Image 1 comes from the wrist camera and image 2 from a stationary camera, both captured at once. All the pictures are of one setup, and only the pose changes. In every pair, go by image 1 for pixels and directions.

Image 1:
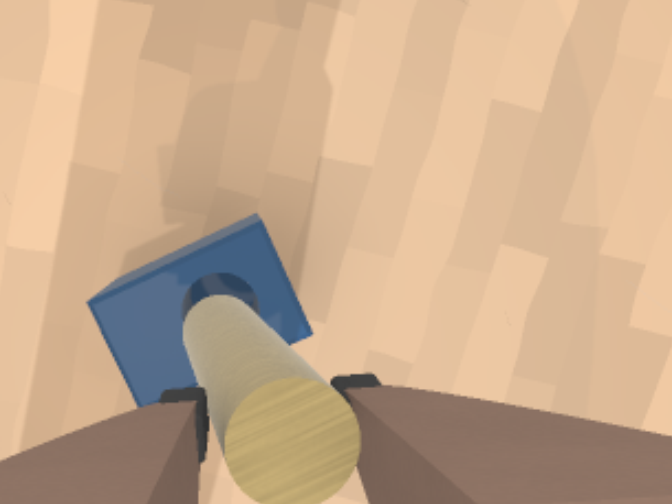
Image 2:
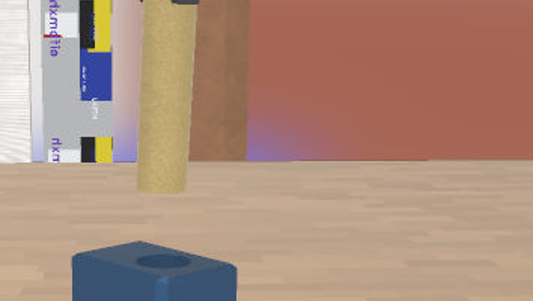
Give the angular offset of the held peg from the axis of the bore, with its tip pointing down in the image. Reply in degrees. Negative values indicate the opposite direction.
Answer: 0

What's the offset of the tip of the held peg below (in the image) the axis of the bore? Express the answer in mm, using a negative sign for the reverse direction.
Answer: 1

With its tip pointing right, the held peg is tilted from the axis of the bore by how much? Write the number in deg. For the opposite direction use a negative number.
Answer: -7
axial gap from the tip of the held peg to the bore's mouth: 27 mm

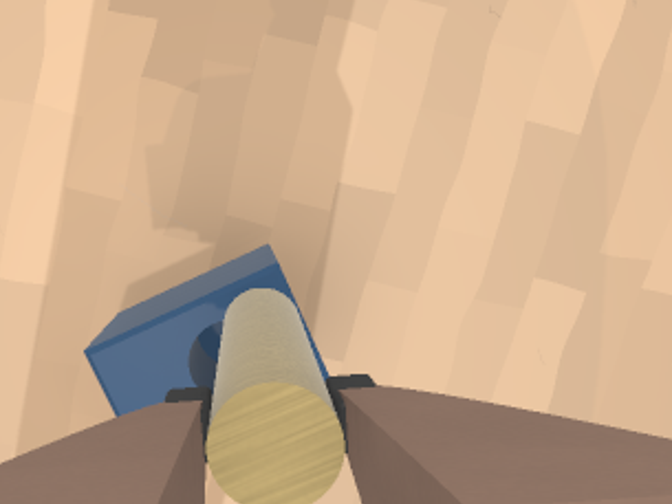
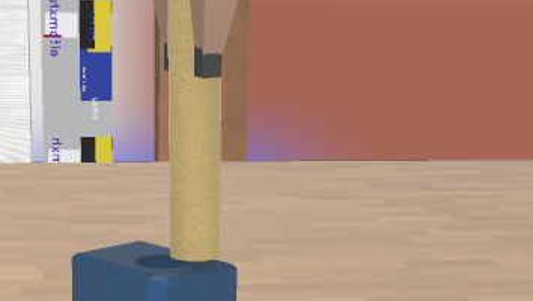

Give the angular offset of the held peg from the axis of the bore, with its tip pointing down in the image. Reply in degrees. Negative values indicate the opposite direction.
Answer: -1

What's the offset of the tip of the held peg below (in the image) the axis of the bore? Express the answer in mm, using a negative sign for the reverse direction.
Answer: -10

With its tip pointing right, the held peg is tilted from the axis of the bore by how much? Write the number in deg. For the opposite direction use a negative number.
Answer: 0
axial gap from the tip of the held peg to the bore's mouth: 3 mm

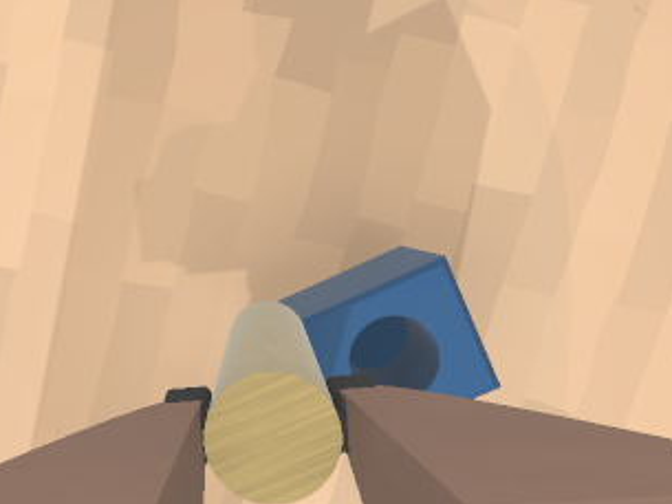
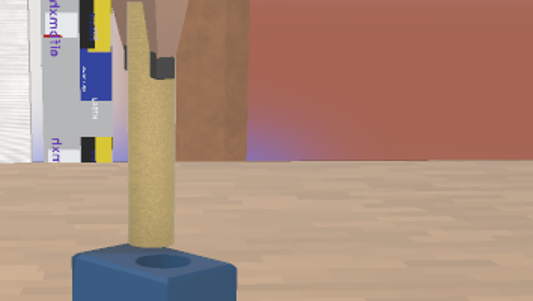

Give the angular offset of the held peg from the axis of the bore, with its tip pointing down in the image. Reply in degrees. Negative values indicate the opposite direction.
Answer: 0

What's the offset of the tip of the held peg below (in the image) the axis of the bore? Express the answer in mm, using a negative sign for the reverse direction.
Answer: -5

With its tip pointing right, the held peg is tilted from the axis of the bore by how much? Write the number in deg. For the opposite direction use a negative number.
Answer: 0
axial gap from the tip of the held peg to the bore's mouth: 0 mm
